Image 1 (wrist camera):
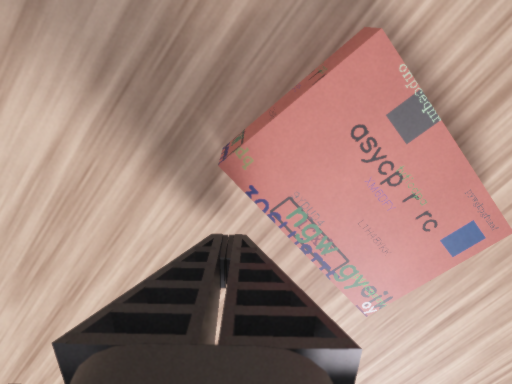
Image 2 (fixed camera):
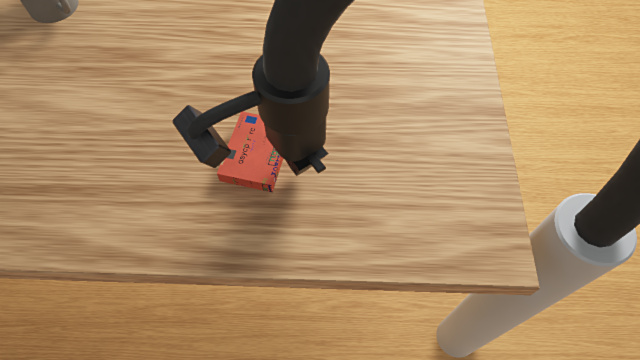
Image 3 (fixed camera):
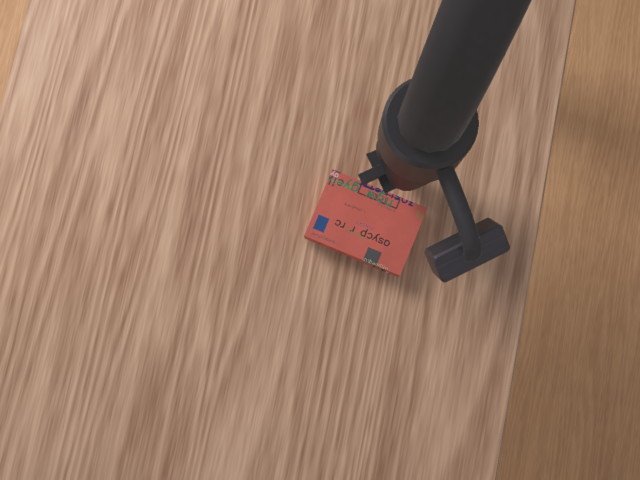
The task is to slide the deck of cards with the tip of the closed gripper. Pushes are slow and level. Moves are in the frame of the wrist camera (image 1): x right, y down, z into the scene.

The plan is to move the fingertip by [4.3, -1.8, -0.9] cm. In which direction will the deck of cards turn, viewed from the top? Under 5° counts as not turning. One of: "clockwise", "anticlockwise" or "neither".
neither
